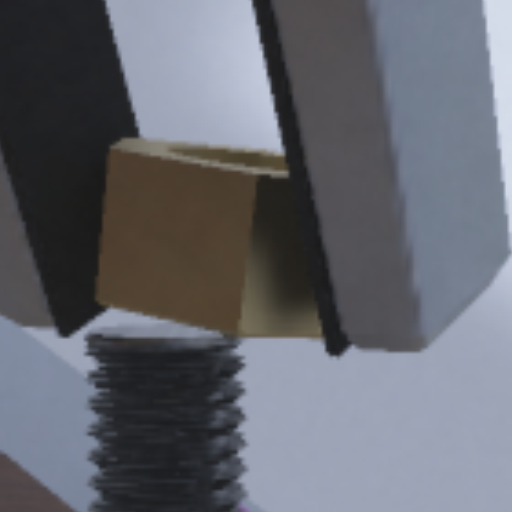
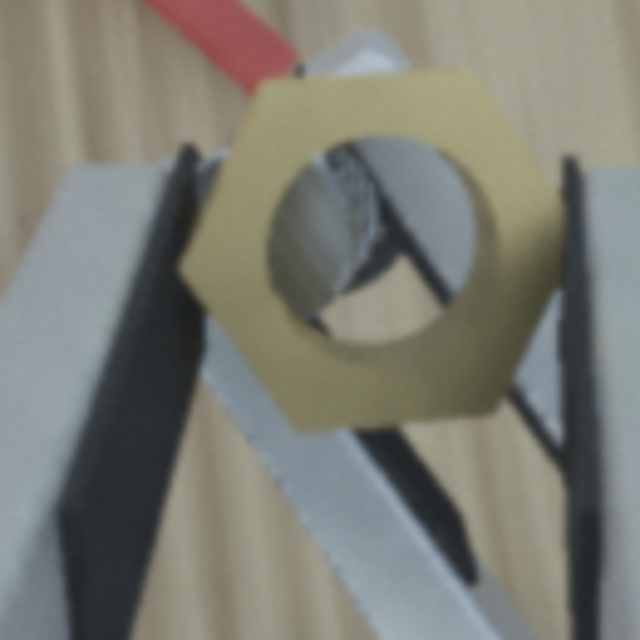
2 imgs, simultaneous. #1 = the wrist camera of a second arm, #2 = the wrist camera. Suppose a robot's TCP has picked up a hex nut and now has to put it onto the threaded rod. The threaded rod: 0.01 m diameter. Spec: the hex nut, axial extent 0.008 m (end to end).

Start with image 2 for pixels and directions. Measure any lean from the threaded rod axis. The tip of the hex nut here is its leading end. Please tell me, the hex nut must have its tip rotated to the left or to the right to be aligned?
To the right.
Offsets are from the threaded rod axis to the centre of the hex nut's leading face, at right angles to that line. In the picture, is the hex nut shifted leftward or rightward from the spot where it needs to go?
It's shifted rightward.
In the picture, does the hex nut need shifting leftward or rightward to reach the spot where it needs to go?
It needs shifting leftward.
